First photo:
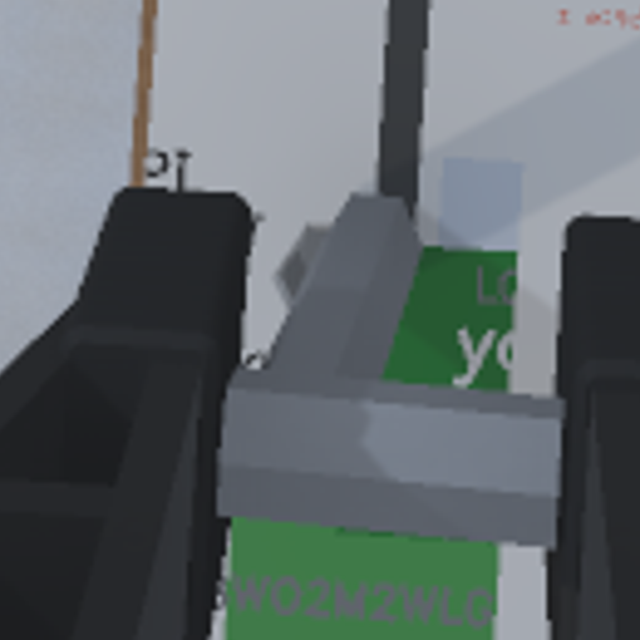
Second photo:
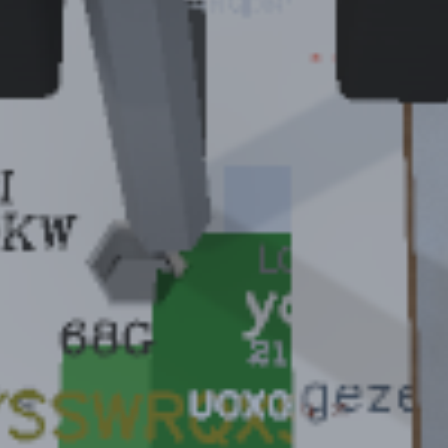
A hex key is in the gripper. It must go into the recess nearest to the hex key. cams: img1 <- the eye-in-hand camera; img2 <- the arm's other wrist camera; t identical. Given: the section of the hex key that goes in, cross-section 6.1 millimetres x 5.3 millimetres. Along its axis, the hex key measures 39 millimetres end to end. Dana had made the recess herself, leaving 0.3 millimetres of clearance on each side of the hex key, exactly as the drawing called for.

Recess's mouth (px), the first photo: (335, 282)
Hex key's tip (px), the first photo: (374, 240)
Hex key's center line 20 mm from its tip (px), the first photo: (333, 342)
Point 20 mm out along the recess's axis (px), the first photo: (313, 455)
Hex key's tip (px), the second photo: (169, 223)
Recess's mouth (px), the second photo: (139, 262)
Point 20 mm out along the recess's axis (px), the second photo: (129, 136)
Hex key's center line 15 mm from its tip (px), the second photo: (150, 97)
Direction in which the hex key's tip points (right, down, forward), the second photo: [0.08, 0.44, 0.89]
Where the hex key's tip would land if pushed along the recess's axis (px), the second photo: (170, 226)
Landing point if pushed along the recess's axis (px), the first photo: (374, 236)

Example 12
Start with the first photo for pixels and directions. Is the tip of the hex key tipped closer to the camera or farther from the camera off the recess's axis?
Farther

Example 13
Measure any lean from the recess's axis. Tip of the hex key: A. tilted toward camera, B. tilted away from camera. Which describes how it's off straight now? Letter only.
B

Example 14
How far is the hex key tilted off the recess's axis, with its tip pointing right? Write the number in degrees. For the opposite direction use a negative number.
5

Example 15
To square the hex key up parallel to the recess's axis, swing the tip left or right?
Left

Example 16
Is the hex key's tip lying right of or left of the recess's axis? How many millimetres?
2.0 mm right

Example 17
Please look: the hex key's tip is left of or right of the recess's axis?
Right

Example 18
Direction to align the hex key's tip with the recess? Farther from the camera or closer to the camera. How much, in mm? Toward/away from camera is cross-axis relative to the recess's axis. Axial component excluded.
2.9 mm farther

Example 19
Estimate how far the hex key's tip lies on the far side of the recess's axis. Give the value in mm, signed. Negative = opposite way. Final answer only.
-2.9

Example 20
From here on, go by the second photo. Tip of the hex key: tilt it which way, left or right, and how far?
4° to the left

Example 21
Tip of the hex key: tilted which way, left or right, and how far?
4° to the right
